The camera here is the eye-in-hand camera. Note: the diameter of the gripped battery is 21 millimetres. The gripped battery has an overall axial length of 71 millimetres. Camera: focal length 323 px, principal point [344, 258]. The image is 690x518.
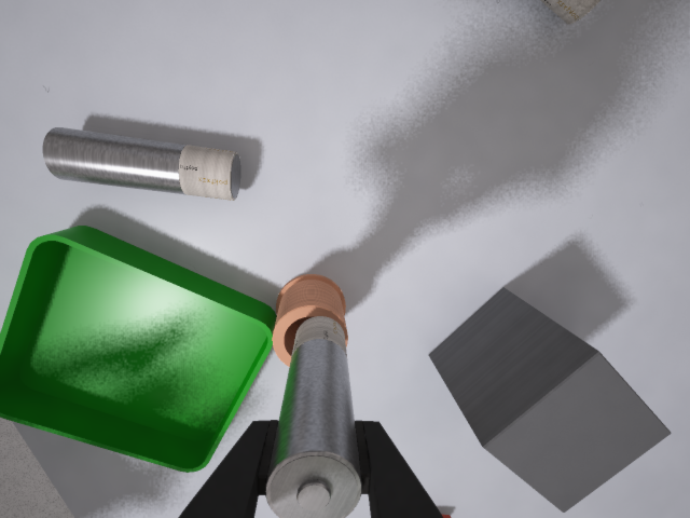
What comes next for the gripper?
Swing the gripped battery's tail end 2.2° right and 3.4° away from the camera, pivoting on its tip. Shift the gripped battery 4.2 mm left and 3.2 mm away from the camera. Then guide it straight in.
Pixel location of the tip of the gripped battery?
[320, 338]
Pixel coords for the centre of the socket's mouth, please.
[310, 340]
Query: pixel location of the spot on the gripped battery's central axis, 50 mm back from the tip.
[316, 424]
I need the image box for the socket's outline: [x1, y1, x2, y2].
[283, 316, 337, 363]
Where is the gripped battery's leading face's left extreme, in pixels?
[295, 339]
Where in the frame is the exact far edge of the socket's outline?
[311, 363]
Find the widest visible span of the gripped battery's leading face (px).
49 px
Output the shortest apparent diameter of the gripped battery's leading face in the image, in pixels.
45 px
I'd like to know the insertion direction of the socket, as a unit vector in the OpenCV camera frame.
[-0.09, -0.29, 0.95]
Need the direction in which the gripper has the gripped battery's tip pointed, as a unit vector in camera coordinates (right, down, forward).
[-0.05, -0.23, 0.97]
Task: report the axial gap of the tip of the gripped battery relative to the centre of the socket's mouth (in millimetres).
4.1 mm
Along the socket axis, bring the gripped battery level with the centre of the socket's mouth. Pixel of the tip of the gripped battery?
[320, 333]
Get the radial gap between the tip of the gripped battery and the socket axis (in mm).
5.2 mm
